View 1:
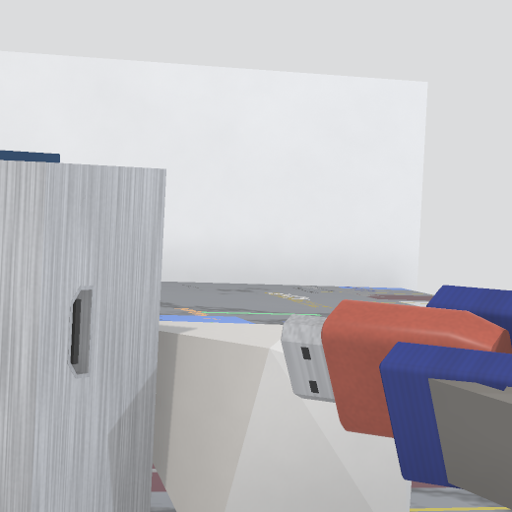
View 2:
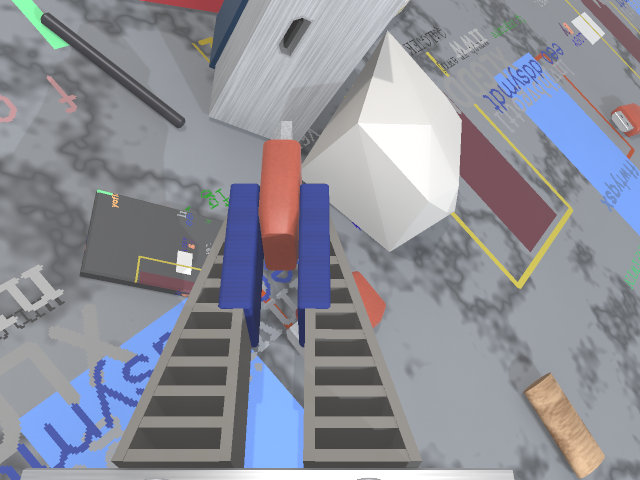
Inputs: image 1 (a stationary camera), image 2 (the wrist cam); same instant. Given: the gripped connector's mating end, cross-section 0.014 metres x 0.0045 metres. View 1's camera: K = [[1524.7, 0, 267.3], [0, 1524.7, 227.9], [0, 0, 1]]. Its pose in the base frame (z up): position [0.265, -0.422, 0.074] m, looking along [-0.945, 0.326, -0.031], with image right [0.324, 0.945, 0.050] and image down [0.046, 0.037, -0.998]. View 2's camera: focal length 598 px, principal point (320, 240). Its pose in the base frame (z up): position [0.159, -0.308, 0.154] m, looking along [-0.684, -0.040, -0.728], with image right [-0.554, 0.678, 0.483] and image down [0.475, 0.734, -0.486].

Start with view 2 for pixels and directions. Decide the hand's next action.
Turn the gripped connector 29° clockwise, as seen from its rear end. Move the gripped connector 1 mm right and 1 mm away from the camera. Then slide it straight in.
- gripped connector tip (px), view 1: (293, 359)
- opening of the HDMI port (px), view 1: (80, 332)
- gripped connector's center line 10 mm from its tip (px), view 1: (349, 366)
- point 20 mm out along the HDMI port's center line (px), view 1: (175, 343)
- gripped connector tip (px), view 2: (284, 139)
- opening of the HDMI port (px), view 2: (293, 36)
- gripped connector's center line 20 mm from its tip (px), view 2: (281, 199)
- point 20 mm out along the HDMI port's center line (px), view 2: (291, 80)
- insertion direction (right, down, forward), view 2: [0.00, -0.83, 0.55]
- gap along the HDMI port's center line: 43 mm
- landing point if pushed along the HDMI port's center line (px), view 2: (288, 34)
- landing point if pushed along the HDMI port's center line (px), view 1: (75, 333)
